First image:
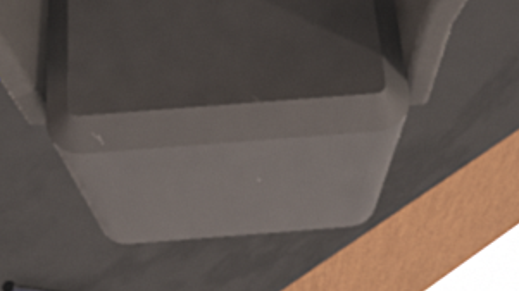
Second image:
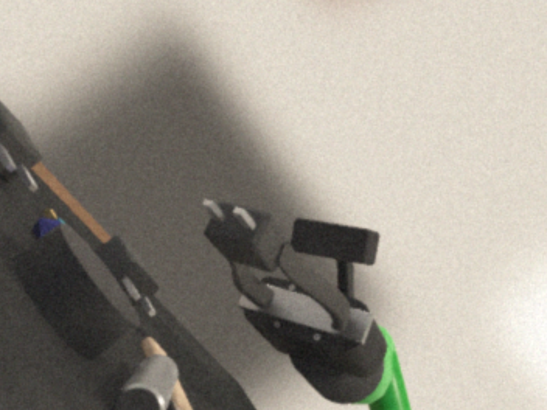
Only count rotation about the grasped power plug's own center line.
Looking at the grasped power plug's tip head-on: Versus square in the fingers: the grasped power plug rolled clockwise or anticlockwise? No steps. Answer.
Clockwise
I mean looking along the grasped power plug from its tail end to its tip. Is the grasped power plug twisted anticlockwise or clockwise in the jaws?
Anticlockwise
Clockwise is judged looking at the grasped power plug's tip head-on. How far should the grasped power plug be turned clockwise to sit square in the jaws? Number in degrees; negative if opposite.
-2
